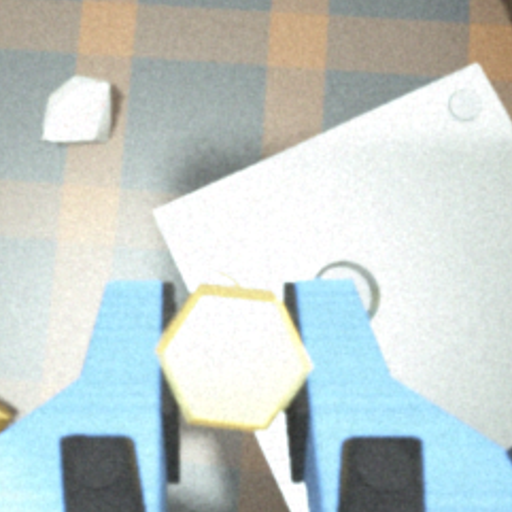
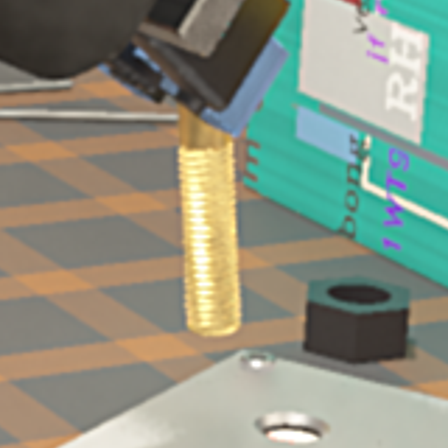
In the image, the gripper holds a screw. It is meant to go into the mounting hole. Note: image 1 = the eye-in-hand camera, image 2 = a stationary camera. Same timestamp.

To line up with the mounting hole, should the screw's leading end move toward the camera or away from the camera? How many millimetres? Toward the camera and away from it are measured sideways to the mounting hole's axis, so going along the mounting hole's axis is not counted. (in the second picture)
Toward, 15.1 mm

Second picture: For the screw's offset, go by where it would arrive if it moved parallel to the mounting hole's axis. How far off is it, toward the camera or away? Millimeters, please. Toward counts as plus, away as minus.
-15.1 mm

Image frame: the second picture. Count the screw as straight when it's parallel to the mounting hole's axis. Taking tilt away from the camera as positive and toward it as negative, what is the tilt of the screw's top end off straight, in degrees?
-5°

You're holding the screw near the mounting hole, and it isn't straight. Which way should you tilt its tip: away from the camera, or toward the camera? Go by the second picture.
toward

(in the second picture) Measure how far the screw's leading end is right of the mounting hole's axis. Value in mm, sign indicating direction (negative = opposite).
-12.5

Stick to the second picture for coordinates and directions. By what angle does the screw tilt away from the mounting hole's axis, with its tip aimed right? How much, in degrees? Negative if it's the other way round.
6

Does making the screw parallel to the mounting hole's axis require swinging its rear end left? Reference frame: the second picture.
No

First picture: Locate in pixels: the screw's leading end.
(221, 296)

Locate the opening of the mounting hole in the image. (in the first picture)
(344, 294)

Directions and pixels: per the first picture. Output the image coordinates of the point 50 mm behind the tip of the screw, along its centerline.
(231, 348)

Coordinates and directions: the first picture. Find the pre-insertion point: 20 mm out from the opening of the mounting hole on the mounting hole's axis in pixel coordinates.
(365, 290)

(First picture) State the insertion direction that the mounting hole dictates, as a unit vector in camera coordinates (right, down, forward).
[0.11, 0.20, 0.97]

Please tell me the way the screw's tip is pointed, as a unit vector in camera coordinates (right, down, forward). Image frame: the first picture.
[0.11, 0.07, 0.99]

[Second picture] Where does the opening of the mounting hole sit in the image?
(292, 426)

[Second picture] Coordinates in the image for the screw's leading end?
(213, 326)

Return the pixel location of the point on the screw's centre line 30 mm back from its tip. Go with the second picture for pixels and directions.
(205, 137)

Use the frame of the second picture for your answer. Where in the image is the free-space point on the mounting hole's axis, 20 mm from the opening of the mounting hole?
(302, 296)

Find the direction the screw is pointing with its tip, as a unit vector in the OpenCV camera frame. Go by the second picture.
[0.06, 0.92, 0.38]

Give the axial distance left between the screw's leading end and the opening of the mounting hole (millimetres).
9.4 mm

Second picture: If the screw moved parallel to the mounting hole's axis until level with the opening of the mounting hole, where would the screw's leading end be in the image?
(210, 385)

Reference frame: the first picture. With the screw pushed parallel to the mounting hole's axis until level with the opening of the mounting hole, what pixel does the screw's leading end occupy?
(220, 297)
